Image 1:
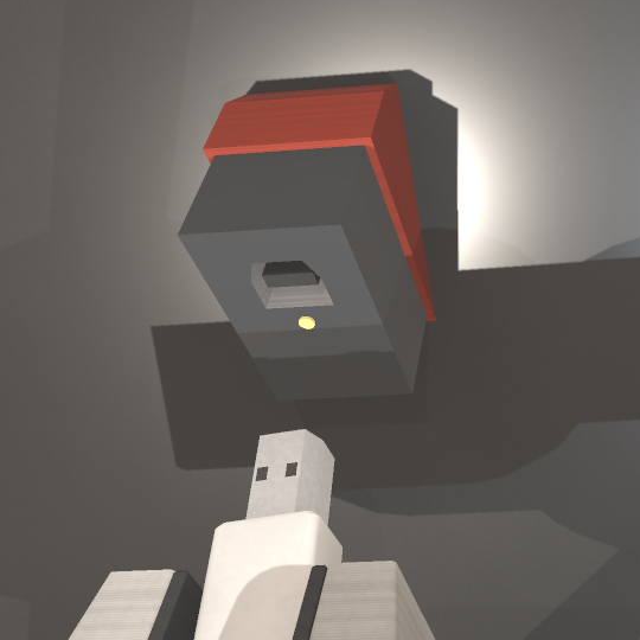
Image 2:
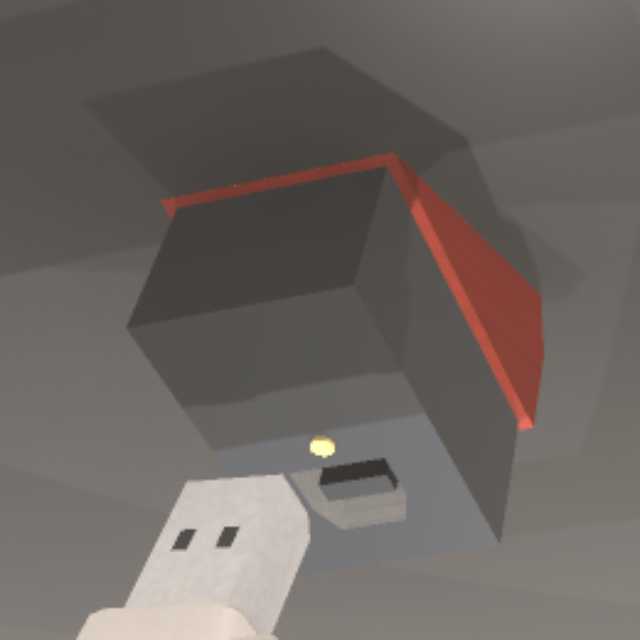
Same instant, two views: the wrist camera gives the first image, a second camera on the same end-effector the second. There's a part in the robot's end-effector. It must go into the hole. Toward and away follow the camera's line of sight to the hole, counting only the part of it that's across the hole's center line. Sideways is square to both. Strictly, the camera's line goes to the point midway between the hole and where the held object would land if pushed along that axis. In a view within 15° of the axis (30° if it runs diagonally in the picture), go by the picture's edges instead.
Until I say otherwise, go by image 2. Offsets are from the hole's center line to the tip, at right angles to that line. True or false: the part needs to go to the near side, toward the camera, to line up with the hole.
False
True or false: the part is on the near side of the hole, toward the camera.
True
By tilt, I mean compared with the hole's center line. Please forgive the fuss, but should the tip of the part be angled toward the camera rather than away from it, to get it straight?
No
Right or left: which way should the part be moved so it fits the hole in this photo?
right
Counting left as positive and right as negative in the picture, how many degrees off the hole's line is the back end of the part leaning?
6°
